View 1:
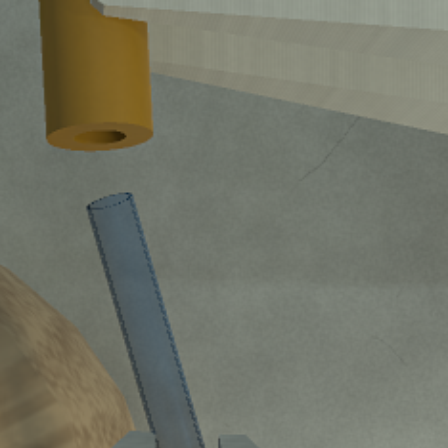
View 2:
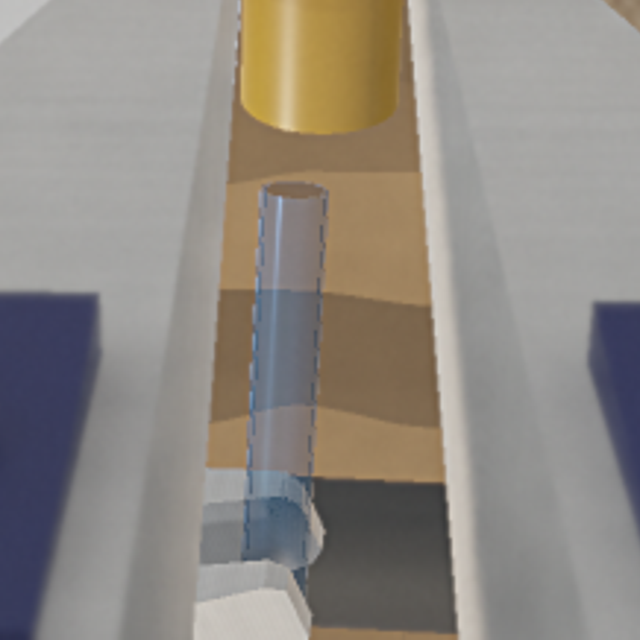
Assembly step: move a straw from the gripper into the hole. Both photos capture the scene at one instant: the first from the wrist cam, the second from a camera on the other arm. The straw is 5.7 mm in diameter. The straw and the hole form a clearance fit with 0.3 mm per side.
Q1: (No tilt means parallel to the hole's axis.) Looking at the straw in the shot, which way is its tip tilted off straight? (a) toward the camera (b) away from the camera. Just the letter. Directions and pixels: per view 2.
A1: b
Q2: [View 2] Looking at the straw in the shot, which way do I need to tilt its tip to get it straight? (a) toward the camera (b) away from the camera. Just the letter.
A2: a
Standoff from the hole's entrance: 8.1 mm
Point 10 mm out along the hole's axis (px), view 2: (316, 206)
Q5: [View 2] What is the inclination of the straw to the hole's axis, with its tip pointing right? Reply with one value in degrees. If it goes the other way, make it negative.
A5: 2
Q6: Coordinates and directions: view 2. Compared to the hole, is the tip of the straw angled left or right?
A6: Right.
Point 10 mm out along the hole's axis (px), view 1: (104, 220)
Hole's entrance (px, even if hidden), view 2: (319, 98)
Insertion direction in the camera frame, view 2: [0.02, -0.94, -0.34]
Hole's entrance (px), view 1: (99, 137)
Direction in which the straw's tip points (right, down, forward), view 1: [-0.27, -0.96, 0.00]
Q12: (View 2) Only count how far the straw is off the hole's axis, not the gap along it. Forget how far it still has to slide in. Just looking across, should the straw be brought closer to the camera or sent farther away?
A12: farther away
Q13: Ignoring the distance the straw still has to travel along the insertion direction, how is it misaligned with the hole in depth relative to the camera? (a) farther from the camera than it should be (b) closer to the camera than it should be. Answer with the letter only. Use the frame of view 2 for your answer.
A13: b
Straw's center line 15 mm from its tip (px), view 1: (144, 322)
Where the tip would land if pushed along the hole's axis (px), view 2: (296, 101)
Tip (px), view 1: (109, 201)
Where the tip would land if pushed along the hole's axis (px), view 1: (105, 133)
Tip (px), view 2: (294, 190)
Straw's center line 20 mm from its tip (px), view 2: (282, 418)
